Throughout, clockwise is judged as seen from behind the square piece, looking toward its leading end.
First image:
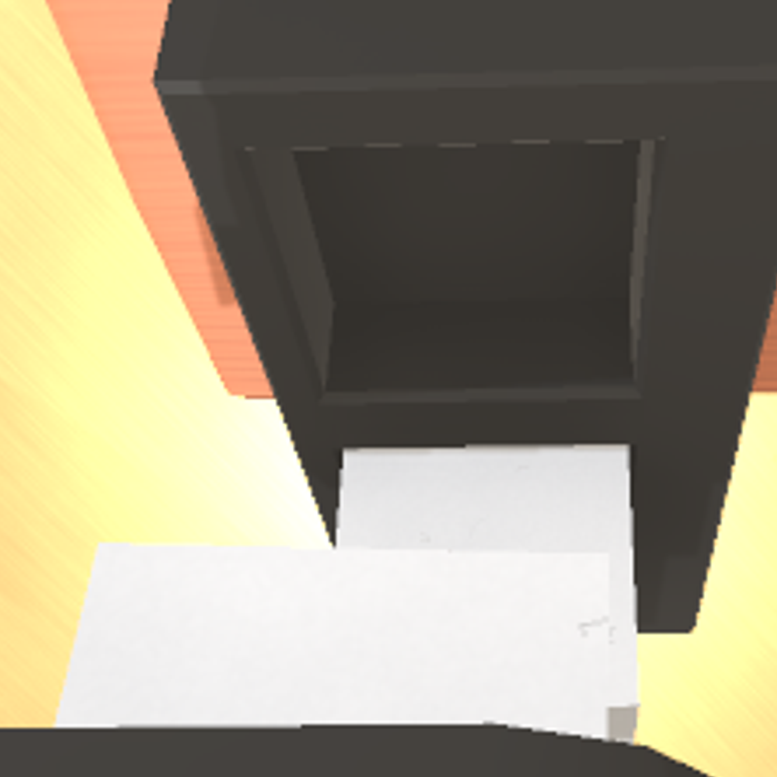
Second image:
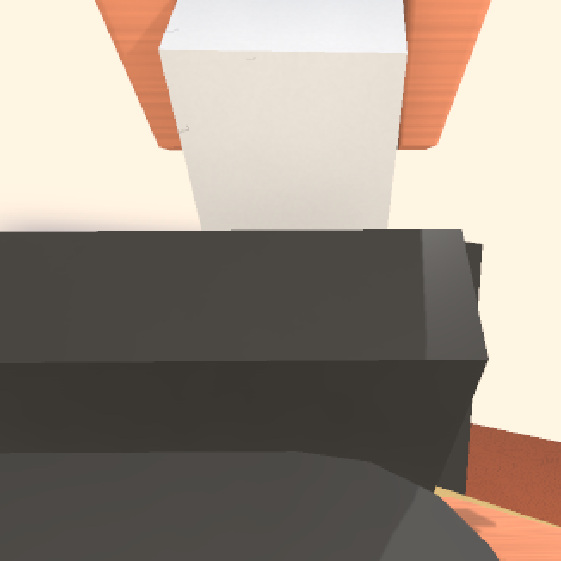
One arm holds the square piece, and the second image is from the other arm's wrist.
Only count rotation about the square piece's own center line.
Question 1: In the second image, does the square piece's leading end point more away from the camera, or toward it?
Toward
